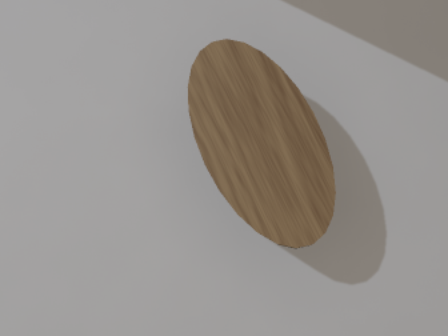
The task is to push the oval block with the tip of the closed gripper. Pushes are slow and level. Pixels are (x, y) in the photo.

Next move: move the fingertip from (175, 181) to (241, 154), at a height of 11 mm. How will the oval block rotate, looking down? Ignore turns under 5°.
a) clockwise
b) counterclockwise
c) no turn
c

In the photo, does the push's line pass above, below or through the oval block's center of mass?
Through it

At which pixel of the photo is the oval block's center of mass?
(261, 145)

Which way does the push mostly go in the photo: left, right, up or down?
right
